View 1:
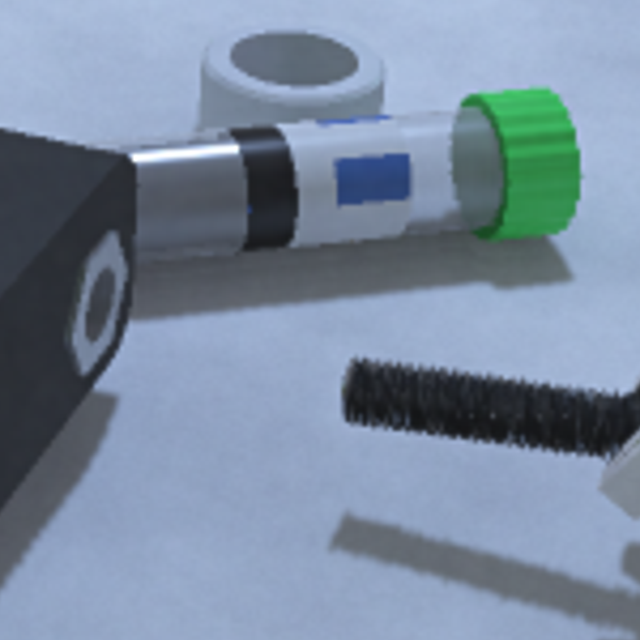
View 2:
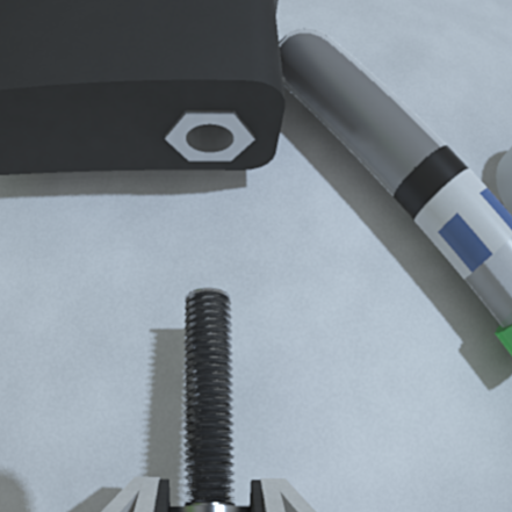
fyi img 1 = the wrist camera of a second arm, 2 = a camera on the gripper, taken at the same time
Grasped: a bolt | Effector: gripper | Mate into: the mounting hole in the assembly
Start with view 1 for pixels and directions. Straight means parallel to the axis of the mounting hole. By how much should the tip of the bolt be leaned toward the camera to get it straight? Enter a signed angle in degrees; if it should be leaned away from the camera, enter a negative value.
3°
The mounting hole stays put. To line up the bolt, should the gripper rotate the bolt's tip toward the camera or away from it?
Rotate the tip 3° toward the camera.
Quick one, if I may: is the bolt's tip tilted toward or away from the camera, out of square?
Away
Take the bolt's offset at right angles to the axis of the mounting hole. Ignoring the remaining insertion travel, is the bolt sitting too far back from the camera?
Yes.
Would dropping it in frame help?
No
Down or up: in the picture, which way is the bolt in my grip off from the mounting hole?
down
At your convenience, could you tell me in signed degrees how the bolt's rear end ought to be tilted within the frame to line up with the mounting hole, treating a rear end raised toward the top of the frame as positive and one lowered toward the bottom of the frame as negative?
-5°
